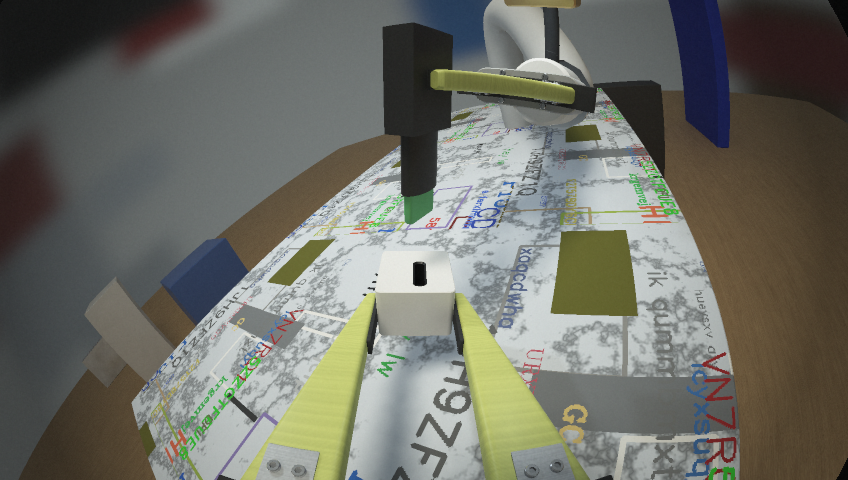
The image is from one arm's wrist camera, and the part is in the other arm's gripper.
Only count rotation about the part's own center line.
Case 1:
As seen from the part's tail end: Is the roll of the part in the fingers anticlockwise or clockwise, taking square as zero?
anticlockwise
